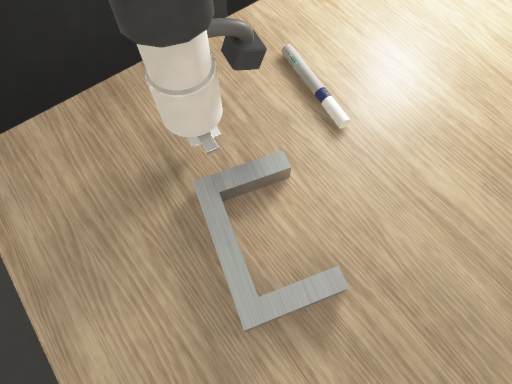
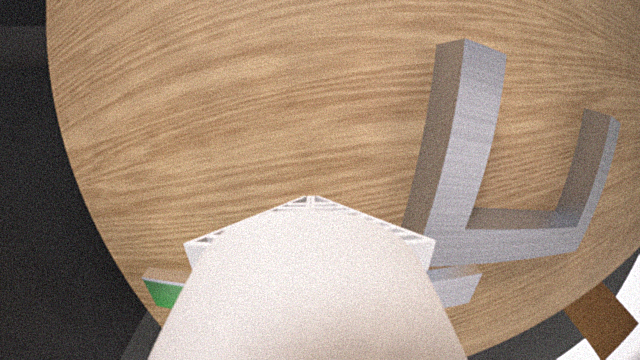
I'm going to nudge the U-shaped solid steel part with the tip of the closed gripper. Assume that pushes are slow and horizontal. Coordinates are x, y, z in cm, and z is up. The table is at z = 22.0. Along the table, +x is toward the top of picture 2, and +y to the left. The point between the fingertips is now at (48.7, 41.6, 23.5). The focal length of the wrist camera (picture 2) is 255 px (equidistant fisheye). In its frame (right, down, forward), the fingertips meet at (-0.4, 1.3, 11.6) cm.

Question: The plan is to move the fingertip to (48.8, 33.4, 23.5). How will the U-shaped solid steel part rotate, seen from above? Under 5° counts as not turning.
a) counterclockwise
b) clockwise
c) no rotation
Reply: c

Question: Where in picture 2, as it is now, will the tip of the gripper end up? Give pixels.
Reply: (468, 201)
